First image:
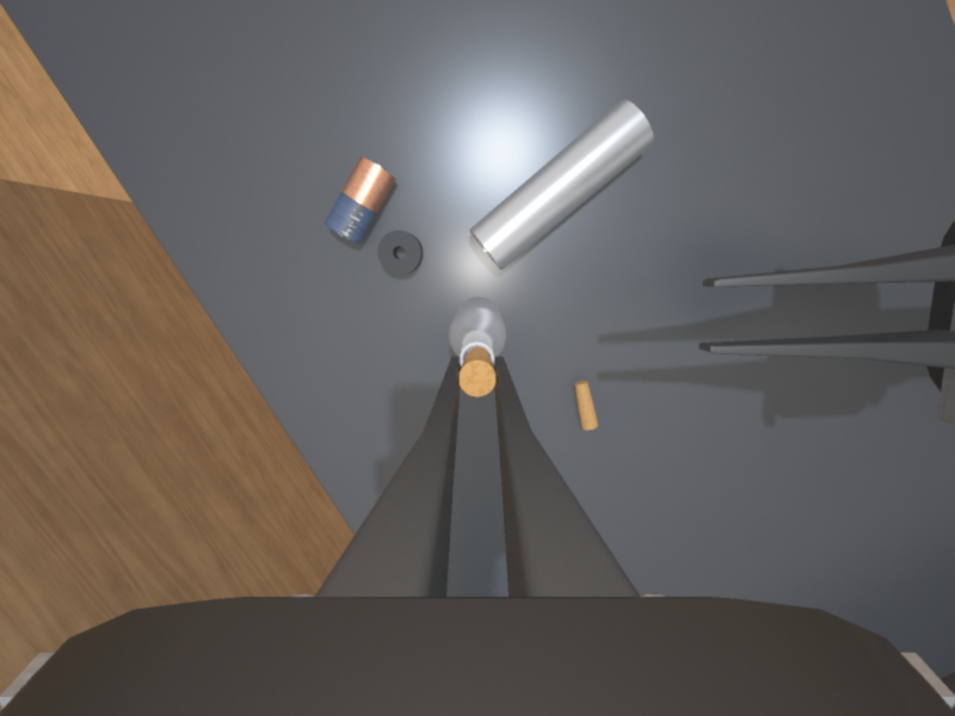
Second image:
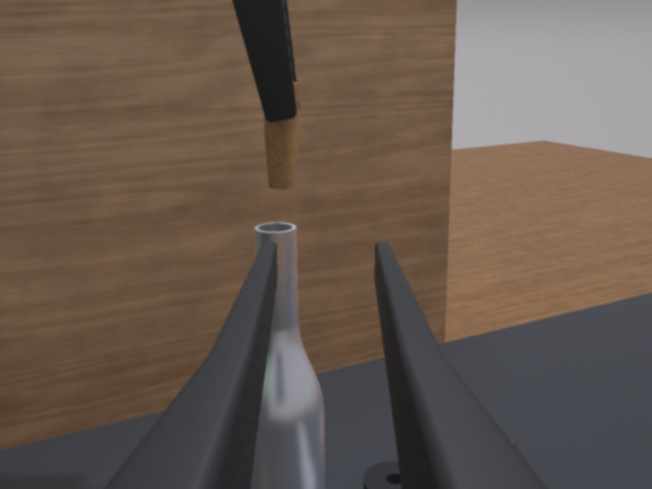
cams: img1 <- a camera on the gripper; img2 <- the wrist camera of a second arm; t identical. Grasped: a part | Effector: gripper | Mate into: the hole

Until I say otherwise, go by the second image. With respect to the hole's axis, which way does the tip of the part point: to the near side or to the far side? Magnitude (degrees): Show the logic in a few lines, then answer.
If it were straight, the part would be seen about 79° from end-on
It's seen about 79° from end-on
Its rear end leans 79 - 79 = 0°
Answer: 0°
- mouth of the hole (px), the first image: (476, 359)
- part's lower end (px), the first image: (478, 358)
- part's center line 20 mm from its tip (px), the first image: (477, 369)
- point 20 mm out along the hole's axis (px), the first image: (476, 369)
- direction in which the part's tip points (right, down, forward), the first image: [0.01, -0.18, 0.98]
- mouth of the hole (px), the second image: (275, 227)
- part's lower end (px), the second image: (282, 186)
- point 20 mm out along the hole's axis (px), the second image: (273, 170)
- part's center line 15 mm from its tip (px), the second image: (281, 142)
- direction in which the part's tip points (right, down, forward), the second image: [0.00, 0.96, 0.27]
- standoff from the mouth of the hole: 14.4 mm
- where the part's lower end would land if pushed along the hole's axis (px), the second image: (283, 227)
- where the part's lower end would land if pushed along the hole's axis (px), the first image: (478, 352)
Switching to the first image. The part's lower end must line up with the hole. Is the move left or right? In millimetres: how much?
0.6 mm left
